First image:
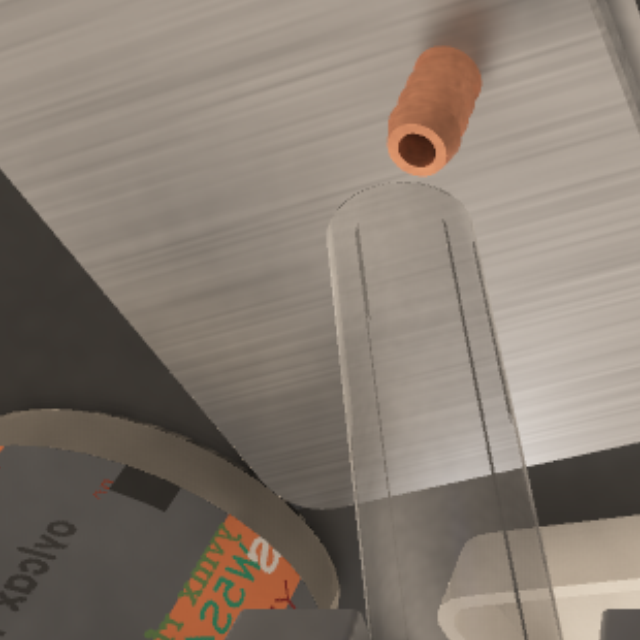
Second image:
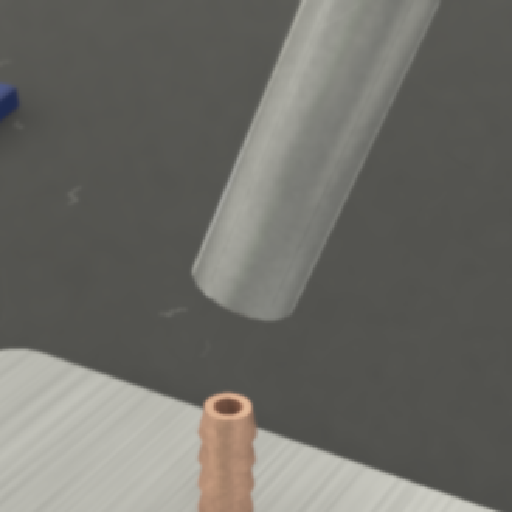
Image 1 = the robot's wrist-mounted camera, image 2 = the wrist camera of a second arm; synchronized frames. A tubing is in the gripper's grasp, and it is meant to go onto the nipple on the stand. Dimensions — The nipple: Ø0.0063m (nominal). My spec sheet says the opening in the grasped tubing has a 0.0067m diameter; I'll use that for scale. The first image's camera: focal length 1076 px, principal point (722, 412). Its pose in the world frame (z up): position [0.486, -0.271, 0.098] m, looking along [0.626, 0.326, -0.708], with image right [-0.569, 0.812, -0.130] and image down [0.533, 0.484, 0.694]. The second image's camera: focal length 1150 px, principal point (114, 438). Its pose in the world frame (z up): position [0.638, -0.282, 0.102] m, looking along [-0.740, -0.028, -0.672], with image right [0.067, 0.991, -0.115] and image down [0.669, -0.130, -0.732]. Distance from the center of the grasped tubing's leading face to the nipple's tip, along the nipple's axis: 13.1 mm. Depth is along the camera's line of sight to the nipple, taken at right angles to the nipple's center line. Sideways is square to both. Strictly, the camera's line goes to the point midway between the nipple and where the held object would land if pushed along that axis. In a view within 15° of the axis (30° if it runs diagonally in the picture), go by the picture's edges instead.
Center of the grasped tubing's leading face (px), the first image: (401, 234)
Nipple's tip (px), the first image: (417, 150)
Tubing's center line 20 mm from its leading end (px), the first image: (436, 445)
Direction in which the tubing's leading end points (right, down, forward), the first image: [-0.28, -0.78, 0.55]
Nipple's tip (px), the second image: (228, 406)
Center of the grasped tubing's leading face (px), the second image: (242, 291)
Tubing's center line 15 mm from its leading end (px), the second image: (302, 154)
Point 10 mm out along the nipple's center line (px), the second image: (230, 324)
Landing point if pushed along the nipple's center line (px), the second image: (238, 400)
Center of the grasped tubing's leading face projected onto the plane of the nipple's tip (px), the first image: (436, 149)

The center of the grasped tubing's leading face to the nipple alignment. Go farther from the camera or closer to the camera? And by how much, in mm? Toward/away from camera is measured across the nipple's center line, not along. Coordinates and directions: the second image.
1 mm closer

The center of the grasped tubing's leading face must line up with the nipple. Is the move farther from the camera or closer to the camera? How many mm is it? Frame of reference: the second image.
1 mm closer

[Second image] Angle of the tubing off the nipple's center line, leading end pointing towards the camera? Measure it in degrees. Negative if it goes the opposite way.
3

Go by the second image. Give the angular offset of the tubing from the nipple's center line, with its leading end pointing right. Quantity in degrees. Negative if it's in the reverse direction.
-20
